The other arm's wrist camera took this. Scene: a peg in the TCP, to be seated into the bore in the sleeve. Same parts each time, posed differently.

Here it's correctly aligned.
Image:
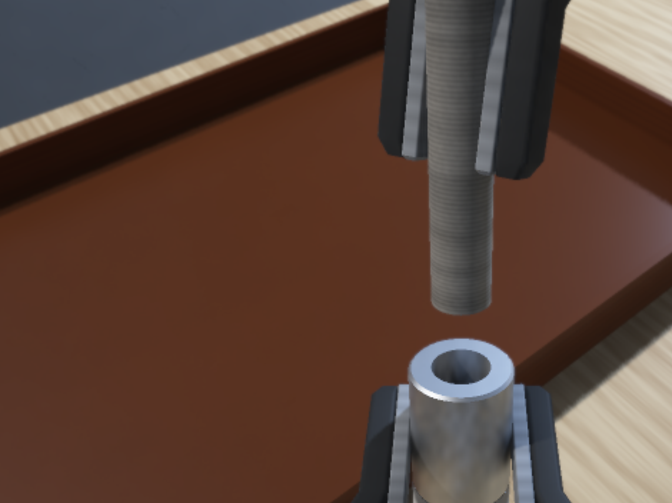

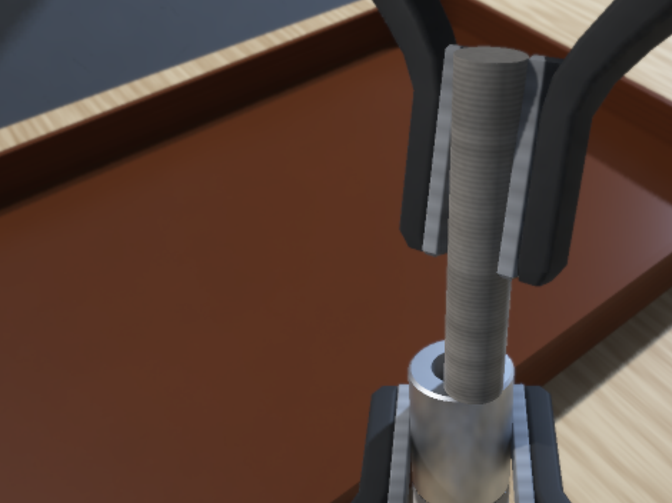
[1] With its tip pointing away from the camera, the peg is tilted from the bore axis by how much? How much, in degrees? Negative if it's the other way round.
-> 1
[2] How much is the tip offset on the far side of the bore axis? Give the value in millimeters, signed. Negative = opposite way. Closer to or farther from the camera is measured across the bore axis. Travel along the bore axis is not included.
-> -4.5
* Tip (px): [473, 385]
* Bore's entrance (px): [461, 366]
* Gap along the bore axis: 0.3 mm

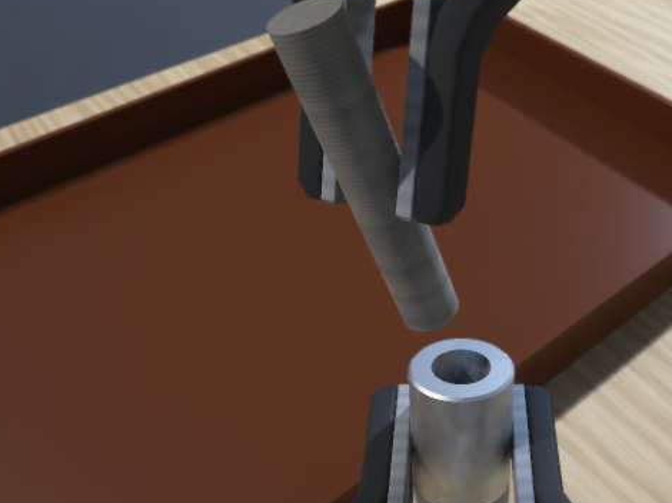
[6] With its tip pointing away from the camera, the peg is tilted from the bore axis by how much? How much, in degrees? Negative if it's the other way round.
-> 15
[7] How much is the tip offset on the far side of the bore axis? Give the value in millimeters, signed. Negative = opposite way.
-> 2.4
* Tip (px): [430, 309]
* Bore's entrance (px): [461, 366]
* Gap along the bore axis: 7.4 mm

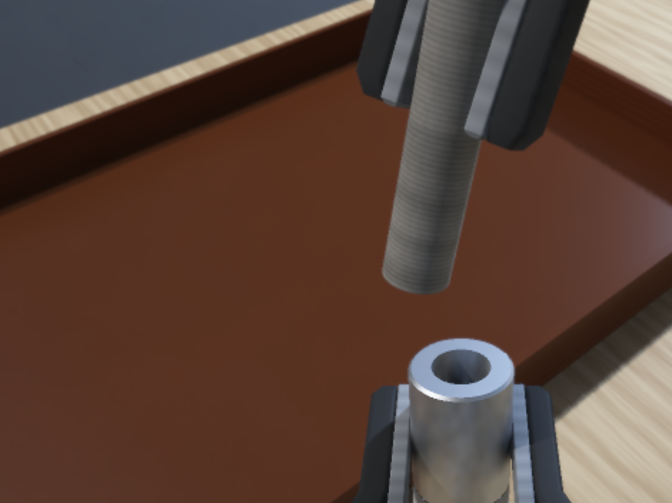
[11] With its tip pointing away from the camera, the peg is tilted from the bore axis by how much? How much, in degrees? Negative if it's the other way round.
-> 2
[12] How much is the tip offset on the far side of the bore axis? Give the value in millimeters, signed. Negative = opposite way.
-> -8.2
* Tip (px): [416, 275]
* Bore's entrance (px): [461, 366]
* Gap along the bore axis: 18.2 mm
